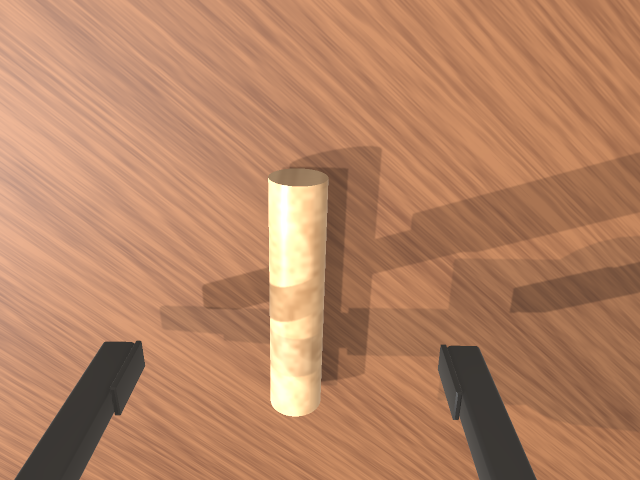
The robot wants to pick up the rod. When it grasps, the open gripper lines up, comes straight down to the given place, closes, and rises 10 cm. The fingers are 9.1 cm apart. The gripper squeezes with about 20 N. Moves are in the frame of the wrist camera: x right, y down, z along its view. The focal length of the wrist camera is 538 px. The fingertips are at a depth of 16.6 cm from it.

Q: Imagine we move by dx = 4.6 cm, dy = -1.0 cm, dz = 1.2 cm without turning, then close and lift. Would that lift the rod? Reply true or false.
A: false

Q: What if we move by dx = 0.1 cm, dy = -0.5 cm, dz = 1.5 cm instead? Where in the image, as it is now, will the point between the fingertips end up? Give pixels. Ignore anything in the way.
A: [296, 329]
